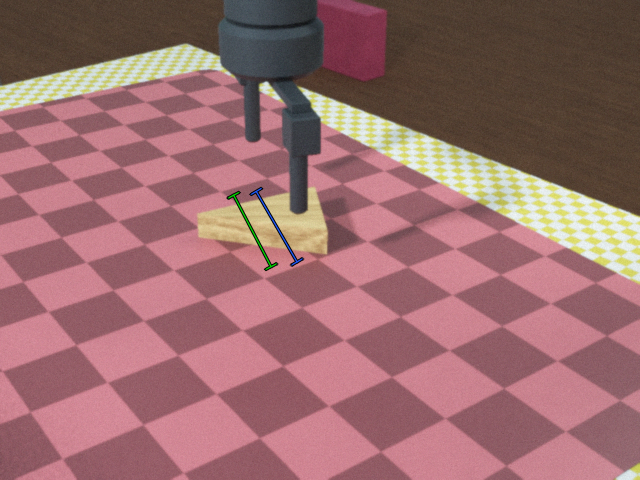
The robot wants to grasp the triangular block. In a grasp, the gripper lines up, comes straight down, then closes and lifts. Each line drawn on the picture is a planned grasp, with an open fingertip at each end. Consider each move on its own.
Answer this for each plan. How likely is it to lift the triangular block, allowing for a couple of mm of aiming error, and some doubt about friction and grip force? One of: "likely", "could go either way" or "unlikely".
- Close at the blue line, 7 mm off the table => likely
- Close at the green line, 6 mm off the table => likely
